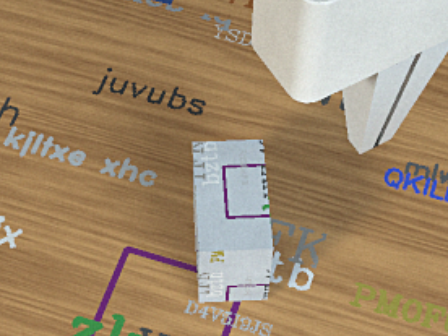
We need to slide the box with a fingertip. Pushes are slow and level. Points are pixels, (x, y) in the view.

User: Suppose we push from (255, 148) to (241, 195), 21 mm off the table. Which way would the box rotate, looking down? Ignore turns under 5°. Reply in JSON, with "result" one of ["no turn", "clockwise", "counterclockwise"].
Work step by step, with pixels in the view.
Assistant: In the view, it goes mostly down.
The center of mass is at (230, 221). Projected to the push's height, it's at (230, 228).
The push's line passes through the center of mass.
Pushing down, through the center of mass, slides it with almost no turn.
Answer: {"result": "no turn"}
